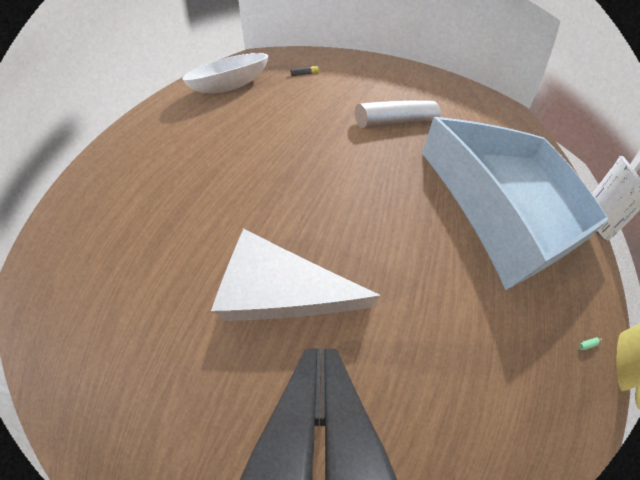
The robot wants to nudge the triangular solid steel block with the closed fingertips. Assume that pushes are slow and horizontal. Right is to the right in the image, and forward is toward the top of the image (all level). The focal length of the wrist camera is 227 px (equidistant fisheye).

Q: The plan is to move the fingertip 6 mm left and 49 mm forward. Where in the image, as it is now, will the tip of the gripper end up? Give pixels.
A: [309, 258]

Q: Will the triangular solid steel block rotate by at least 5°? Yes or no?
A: Yes
